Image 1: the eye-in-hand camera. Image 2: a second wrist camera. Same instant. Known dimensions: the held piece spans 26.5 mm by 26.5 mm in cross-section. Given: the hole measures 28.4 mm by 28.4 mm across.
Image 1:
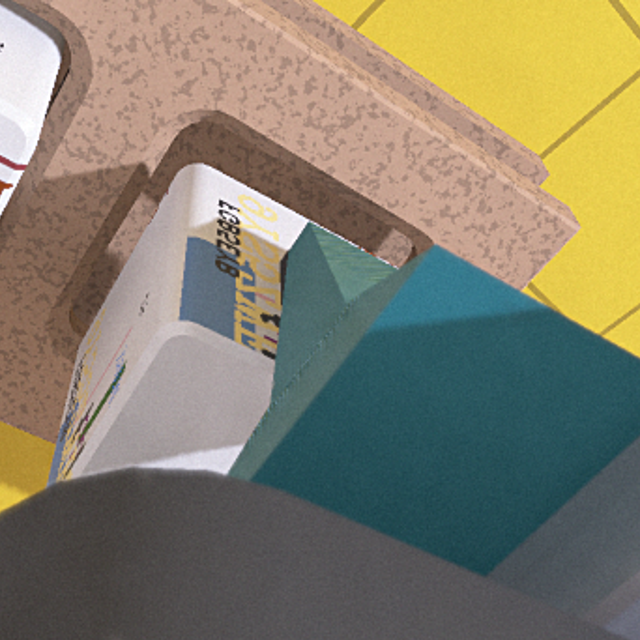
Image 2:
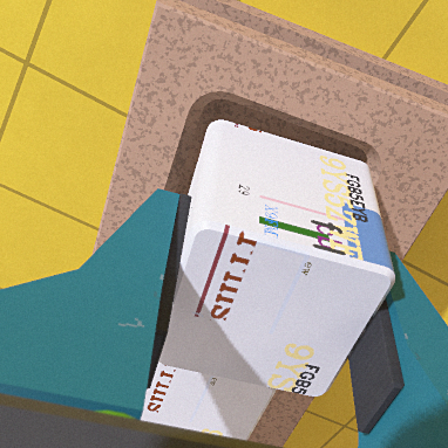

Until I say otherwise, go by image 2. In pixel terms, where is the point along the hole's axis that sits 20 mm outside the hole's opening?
[261, 275]
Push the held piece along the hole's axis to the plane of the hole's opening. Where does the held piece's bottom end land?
[268, 201]
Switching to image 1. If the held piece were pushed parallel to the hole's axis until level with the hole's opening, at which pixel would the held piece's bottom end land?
[241, 308]
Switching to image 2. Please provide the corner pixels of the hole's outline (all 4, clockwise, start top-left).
[207, 98], [376, 158], [306, 286], [159, 242]
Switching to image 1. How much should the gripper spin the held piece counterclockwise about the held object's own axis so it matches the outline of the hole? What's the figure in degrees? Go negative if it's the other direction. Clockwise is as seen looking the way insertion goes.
-3
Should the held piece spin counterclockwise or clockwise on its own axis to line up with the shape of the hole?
Clockwise
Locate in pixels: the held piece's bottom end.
[242, 318]
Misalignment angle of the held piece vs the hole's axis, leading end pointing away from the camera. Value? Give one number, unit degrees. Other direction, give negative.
1
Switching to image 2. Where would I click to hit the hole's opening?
[262, 202]
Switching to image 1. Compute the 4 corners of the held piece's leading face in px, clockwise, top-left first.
[191, 161], [412, 280], [282, 444], [80, 354]
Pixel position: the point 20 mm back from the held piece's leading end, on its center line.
[240, 445]
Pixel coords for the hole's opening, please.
[240, 300]
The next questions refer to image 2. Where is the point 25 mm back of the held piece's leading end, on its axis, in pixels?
[267, 311]
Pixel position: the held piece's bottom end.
[268, 207]
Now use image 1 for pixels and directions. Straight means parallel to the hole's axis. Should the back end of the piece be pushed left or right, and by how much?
Right, 2°
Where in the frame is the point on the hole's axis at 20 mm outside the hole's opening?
[248, 424]
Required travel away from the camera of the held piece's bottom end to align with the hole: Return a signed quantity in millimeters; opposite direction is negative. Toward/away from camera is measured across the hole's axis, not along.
-1.0
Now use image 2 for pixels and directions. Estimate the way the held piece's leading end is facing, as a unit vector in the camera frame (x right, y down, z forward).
[0.00, -0.65, 0.76]
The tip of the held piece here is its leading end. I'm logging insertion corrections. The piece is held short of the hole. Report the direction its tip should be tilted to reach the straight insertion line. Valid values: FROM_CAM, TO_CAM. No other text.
FROM_CAM
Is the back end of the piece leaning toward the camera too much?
No
